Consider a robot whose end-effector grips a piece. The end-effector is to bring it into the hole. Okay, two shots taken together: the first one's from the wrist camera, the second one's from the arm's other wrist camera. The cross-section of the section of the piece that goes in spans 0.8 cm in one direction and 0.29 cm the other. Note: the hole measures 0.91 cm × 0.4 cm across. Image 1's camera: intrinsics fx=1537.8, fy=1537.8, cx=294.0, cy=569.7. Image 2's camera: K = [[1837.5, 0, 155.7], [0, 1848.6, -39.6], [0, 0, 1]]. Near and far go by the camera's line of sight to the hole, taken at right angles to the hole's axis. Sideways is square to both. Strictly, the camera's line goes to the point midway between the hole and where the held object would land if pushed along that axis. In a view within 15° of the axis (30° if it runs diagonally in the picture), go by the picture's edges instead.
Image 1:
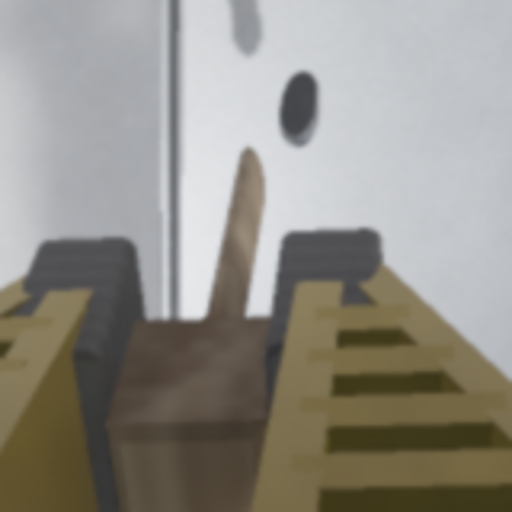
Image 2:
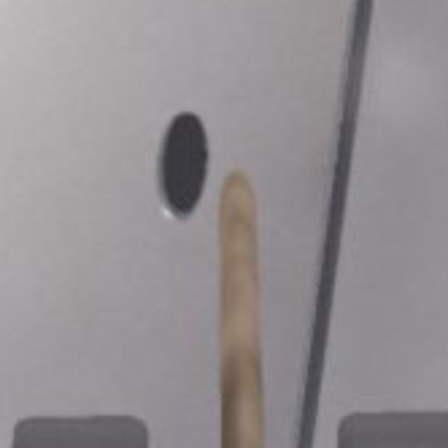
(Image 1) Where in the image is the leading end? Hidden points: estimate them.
(251, 182)
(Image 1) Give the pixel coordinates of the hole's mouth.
(300, 110)
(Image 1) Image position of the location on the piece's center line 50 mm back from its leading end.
(200, 455)
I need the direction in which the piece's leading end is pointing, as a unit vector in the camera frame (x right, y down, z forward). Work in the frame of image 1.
[0.05, -0.60, 0.80]
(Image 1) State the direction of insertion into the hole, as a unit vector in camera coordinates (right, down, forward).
[-0.14, -0.80, 0.58]
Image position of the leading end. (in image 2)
(237, 208)
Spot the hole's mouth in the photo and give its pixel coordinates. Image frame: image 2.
(182, 166)
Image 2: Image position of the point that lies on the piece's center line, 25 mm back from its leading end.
(242, 432)
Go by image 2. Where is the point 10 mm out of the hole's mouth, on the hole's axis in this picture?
(158, 203)
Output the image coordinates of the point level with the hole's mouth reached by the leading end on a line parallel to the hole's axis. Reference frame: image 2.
(256, 170)
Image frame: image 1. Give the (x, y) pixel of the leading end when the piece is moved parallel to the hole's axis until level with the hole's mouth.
(239, 118)
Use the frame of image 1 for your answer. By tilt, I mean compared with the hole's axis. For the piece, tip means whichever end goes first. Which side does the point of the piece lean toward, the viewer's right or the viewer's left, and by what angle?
The viewer's right, 8°
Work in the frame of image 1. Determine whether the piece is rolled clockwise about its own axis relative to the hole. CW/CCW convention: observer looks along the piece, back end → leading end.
no
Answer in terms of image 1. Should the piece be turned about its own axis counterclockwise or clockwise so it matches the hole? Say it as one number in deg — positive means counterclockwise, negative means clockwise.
-7
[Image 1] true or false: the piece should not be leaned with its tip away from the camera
true
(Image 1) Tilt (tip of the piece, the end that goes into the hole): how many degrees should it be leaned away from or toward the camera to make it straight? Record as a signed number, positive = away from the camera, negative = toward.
-19°
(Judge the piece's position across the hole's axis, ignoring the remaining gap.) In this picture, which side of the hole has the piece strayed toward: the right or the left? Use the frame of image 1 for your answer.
It has strayed toward the left.
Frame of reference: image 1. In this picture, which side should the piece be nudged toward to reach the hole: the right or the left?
It should be nudged toward the right.
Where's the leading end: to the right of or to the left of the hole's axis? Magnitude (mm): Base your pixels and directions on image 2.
right, 5.5 mm
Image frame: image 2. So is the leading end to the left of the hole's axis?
no
